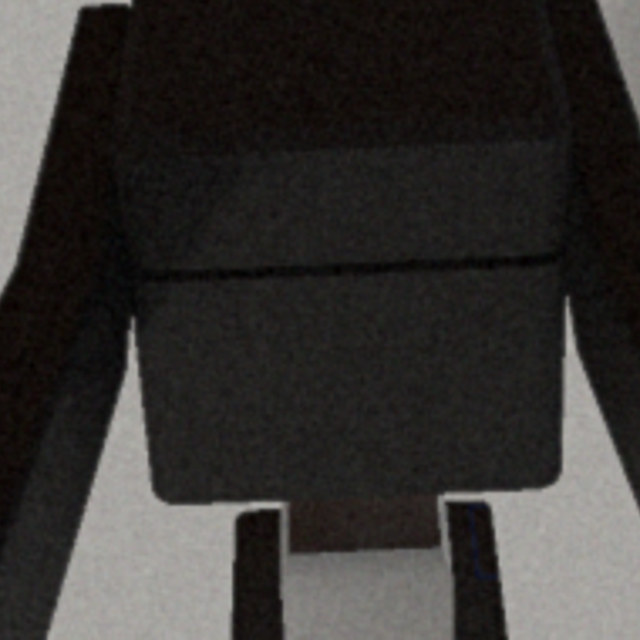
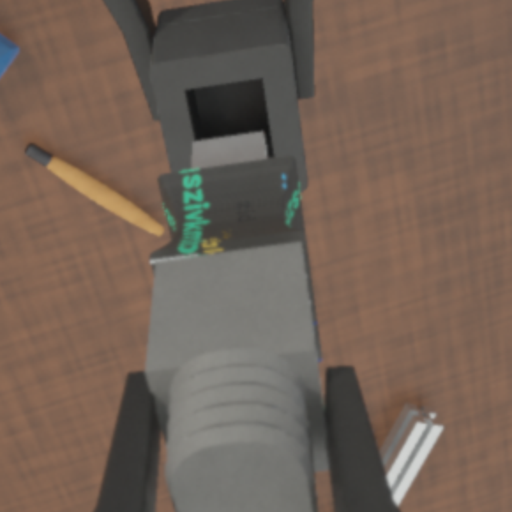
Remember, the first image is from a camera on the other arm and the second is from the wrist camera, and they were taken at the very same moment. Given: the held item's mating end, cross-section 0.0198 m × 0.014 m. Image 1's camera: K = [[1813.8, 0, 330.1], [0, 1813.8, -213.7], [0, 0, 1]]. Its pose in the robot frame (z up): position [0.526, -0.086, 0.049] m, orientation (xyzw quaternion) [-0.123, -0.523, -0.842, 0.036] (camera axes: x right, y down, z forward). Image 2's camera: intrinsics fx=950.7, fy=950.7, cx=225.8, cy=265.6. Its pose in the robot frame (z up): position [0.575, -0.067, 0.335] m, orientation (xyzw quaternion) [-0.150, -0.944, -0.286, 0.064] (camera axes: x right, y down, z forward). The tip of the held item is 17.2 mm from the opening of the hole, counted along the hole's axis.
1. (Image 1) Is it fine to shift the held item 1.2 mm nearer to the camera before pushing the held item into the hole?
Yes. It's already straight, so go ahead.
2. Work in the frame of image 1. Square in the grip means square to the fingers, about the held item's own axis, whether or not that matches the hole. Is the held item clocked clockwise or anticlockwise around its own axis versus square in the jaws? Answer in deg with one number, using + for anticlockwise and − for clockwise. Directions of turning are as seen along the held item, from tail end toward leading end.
+7
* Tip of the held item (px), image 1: x=361, y=465
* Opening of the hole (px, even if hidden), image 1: x=350, y=324
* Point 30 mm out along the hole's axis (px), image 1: x=361, y=582
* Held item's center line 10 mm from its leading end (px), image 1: x=365, y=548
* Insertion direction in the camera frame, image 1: [-0.04, -0.89, -0.45]
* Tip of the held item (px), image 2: x=235, y=175
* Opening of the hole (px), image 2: x=231, y=131
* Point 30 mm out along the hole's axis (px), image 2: x=233, y=203
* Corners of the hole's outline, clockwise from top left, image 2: x=184, y=89, x=262, y=77, x=276, y=170, x=202, y=181
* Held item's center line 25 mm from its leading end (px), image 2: x=237, y=243
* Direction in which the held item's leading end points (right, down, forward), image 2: [-0.01, -0.58, 0.82]
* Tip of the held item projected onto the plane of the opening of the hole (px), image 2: x=234, y=136
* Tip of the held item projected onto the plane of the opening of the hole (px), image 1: x=355, y=313
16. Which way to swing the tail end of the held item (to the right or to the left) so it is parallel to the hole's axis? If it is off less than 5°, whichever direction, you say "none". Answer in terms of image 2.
none
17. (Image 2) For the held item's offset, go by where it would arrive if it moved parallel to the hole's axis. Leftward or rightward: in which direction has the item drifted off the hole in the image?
Rightward
